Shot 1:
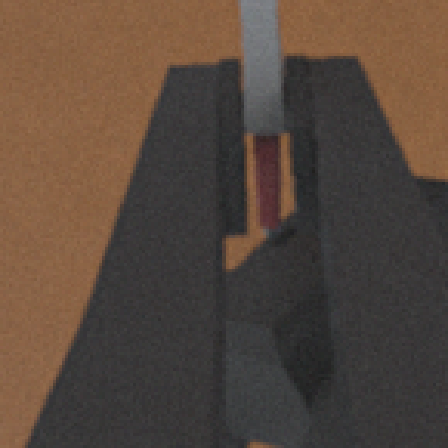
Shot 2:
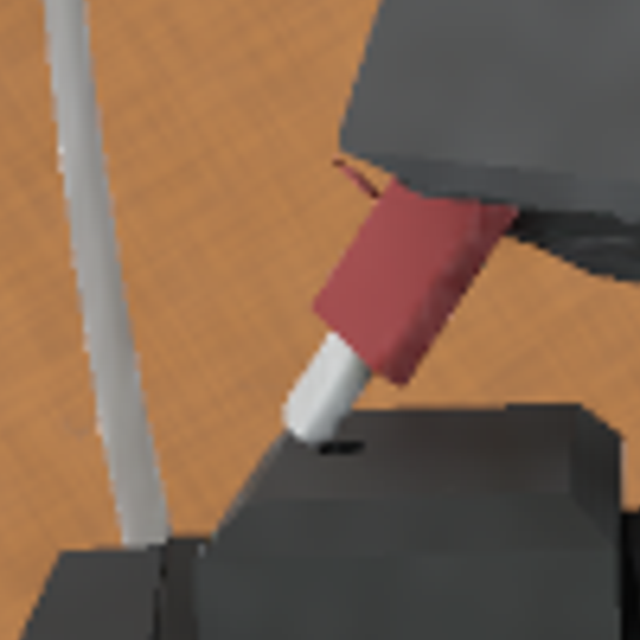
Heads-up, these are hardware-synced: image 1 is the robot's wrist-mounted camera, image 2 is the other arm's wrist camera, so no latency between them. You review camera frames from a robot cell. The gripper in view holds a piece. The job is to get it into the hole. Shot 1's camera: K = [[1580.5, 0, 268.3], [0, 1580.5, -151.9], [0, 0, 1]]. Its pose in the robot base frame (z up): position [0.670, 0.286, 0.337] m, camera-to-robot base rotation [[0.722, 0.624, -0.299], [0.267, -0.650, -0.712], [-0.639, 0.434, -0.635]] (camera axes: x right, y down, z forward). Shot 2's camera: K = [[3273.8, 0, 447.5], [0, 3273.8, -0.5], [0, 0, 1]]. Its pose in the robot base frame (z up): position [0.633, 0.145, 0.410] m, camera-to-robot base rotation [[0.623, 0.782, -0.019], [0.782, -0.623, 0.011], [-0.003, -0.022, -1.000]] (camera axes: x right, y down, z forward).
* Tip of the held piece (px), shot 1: (272, 228)
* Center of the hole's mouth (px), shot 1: (285, 236)
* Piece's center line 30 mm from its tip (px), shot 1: (262, 49)
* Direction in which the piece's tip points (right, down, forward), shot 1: [0.04, 0.77, 0.63]
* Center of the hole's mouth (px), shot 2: (342, 447)
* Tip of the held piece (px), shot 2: (300, 433)
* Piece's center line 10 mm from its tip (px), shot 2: (403, 273)
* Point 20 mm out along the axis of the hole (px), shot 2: (326, 64)
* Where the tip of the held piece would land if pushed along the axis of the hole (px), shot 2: (301, 448)
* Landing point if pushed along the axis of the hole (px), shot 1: (275, 234)
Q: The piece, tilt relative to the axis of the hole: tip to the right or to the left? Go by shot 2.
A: Left
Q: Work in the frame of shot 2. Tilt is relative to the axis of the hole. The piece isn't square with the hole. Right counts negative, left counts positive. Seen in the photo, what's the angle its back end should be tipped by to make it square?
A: 34.7°
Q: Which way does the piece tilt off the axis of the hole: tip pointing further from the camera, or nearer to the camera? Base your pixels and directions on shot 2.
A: Further
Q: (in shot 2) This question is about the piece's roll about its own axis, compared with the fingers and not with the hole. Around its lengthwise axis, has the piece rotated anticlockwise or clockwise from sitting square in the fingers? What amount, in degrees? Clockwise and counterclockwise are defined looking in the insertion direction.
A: Unclear from this view: probably between 13.0° clockwise and 15.0° anticlockwise. I'd look again from closer, or from another side.
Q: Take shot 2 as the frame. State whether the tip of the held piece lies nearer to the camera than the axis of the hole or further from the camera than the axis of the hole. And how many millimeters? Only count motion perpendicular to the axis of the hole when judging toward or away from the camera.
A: Further, 0.4 mm
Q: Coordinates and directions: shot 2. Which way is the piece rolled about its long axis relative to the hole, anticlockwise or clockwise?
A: Anticlockwise
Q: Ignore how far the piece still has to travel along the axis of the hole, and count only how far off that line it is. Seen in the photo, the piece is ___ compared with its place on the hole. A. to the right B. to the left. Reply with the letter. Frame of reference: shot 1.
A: B
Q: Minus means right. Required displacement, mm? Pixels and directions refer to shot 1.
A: -0.9 mm
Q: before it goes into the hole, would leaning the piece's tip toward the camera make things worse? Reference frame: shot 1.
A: no
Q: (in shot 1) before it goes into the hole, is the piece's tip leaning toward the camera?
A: no
